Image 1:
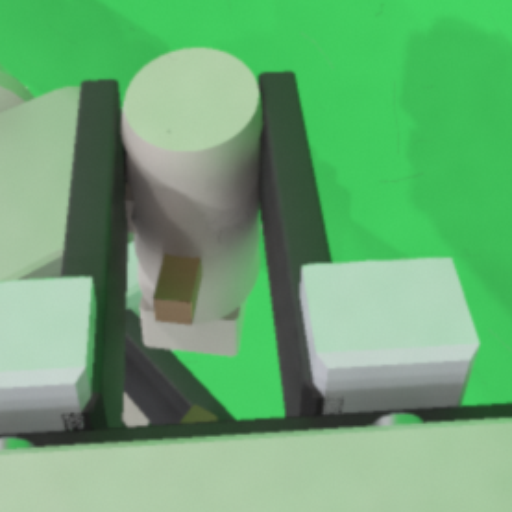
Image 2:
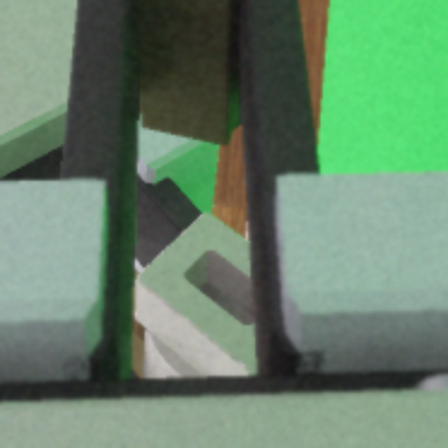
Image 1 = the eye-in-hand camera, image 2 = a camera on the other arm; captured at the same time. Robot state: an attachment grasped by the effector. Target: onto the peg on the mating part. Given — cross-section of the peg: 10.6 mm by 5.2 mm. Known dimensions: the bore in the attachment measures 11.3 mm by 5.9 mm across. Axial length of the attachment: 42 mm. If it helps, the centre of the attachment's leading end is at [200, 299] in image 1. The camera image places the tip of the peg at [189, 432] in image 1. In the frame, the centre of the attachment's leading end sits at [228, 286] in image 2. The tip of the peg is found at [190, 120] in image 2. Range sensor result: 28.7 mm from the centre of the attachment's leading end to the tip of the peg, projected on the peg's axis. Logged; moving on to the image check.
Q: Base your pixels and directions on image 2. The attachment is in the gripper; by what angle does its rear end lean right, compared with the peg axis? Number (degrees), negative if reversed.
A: -4
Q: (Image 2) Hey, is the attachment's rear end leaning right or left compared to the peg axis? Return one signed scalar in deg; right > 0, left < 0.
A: -4
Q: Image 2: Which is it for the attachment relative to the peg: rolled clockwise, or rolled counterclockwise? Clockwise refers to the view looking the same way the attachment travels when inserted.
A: Counterclockwise
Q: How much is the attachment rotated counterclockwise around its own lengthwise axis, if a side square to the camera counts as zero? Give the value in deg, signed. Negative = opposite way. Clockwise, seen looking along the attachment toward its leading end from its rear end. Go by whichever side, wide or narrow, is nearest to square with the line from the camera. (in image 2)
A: 33
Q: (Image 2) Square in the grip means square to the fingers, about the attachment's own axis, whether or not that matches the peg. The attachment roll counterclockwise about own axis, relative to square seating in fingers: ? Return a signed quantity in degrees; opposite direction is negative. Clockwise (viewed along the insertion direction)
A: -12
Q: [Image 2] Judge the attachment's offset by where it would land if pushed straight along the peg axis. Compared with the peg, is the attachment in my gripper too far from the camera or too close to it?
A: It's too close to the camera.
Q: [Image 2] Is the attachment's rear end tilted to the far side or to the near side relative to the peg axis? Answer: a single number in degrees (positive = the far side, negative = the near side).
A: 1
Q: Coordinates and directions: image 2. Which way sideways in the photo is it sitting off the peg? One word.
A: right
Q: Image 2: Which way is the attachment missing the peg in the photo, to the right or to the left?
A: It's missing it to the right.
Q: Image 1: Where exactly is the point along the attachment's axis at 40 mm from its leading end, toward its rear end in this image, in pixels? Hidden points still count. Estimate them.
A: [192, 109]
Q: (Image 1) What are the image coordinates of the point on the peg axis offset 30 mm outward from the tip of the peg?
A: [190, 320]
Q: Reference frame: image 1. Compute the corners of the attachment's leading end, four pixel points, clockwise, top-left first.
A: [167, 246], [253, 255], [238, 358], [142, 347]
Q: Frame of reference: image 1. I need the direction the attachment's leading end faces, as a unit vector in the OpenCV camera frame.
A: [0.01, 0.77, 0.64]
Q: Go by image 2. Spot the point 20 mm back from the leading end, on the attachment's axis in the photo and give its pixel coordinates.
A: [218, 367]
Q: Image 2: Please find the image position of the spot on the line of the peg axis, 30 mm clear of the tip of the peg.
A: [193, 272]
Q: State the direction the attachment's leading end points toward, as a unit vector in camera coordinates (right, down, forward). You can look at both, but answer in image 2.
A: [0.07, -0.76, -0.64]
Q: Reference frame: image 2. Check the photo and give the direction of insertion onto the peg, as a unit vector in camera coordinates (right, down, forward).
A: [0.01, -0.77, -0.63]
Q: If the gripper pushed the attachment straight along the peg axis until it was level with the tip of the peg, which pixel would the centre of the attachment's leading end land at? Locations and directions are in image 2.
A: [230, 140]
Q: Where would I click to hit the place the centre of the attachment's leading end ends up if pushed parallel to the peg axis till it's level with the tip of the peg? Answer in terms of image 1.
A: [198, 406]
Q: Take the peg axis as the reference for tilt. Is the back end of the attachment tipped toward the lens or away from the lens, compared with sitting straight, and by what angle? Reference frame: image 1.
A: Toward the lens, 3°
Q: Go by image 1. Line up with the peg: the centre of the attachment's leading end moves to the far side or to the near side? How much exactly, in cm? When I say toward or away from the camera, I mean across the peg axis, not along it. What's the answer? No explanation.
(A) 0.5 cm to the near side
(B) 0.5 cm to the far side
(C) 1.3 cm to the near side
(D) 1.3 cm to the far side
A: A
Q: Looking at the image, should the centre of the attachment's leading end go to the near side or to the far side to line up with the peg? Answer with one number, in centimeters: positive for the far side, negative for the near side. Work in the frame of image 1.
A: -0.5
